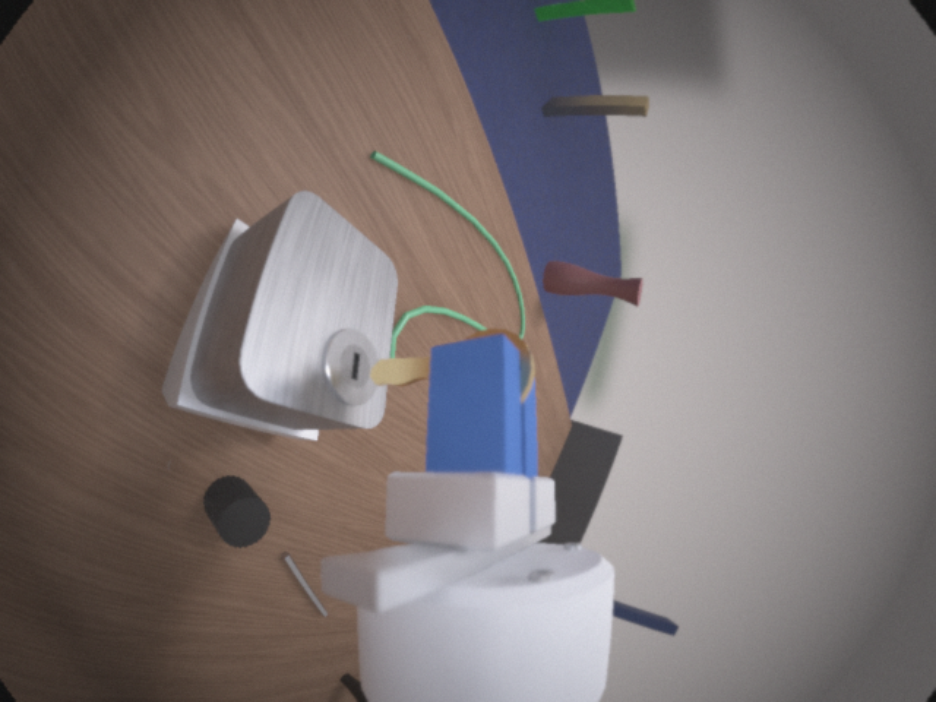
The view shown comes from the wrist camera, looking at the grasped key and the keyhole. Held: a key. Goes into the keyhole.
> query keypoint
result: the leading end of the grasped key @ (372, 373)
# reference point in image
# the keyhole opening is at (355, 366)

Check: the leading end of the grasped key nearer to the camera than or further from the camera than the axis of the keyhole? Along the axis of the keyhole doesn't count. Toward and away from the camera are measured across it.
nearer
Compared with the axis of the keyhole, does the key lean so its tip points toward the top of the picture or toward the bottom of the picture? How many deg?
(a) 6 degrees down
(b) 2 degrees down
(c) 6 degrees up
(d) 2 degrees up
c
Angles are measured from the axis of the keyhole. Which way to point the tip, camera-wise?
Toward the camera.
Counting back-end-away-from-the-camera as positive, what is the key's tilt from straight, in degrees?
-2 degrees
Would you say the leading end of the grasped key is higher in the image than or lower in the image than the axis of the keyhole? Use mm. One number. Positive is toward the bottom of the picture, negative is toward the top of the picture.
3.4
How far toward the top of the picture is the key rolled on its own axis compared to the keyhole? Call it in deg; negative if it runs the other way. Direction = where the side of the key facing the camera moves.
1
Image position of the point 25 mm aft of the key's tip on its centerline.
(438, 372)
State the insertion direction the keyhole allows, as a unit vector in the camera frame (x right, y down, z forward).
[-0.90, 0.14, 0.41]
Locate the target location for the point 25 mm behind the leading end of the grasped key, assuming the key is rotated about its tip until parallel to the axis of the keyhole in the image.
(438, 362)
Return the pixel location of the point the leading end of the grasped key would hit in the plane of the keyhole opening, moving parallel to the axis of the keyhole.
(354, 376)
